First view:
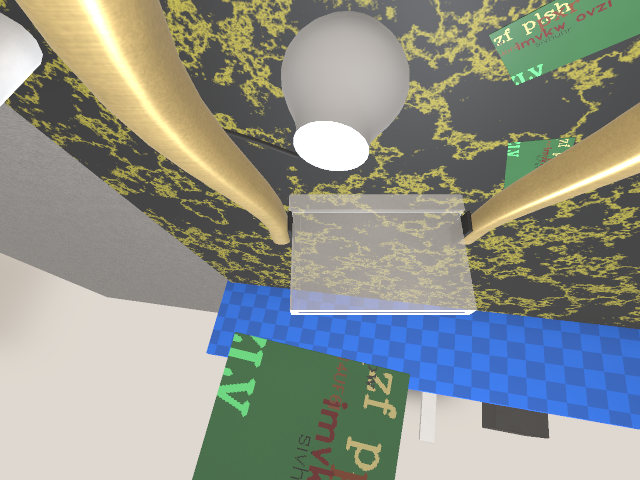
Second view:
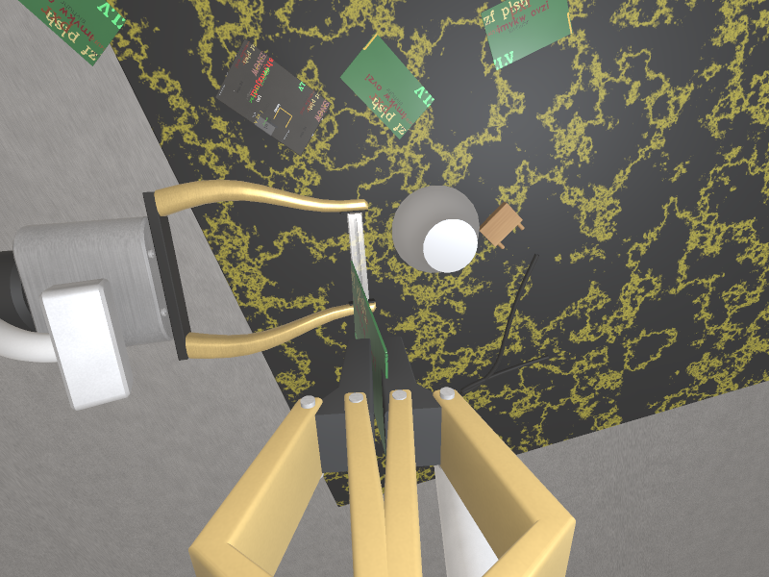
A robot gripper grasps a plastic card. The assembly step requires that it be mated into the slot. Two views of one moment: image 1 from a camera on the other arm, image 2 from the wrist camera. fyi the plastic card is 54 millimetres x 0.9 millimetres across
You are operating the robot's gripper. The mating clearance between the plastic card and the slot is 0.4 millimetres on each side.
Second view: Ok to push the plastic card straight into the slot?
Not yet. Swing the plastic card's back end 8° left and 12° up in the image, pivoting on its leading end. Shift the plastic card 3.6 mm right and 20.2 mm up in the image. Then push it straight in.

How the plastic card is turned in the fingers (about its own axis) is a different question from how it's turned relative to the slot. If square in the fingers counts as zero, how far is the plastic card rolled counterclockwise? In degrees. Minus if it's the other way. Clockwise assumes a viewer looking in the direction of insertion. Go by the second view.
-1
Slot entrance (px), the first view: (381, 312)
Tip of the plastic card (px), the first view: (321, 352)
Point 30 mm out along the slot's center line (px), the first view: (388, 412)
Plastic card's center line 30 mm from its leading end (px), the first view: (297, 462)
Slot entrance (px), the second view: (359, 265)
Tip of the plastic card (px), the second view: (354, 304)
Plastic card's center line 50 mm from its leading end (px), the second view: (369, 355)
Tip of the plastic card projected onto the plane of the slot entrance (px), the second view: (353, 298)
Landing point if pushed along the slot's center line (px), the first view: (321, 308)

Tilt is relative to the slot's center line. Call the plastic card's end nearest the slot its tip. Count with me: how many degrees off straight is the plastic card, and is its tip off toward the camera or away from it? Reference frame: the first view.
6 degrees, toward the camera.

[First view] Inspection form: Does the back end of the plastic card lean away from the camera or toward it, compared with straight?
The back end leans 6° away from the camera.

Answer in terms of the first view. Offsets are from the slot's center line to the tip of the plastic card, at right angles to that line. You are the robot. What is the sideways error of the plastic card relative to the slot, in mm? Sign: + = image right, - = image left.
-19.4 mm
